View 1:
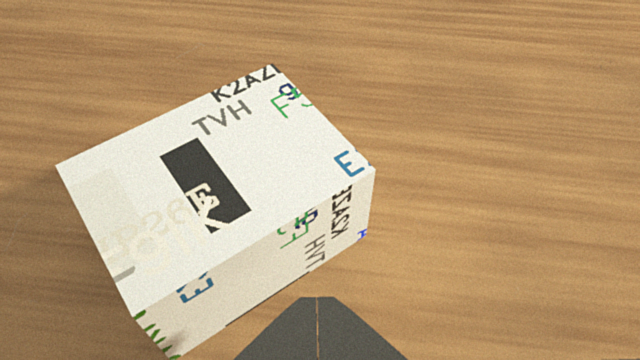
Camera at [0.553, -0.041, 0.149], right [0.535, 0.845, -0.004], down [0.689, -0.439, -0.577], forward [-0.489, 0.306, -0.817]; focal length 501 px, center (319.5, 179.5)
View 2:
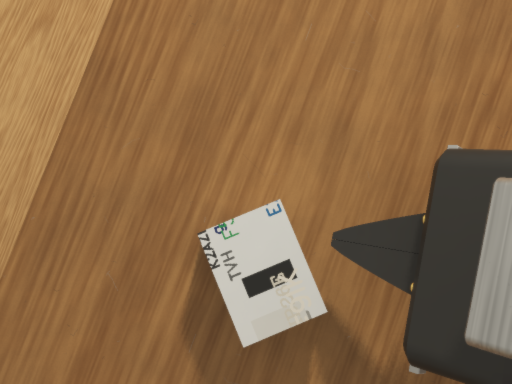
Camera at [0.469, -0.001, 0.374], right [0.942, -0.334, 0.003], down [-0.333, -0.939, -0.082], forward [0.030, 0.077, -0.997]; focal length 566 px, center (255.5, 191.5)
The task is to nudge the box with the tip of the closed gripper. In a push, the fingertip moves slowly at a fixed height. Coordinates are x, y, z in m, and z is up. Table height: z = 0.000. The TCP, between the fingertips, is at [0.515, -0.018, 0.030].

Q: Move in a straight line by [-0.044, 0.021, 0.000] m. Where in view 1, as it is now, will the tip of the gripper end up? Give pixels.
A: [298, 159]

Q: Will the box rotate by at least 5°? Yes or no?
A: Yes

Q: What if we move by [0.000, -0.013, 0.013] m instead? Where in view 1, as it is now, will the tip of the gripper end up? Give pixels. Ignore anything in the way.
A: [267, 323]

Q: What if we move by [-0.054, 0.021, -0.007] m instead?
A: [281, 151]
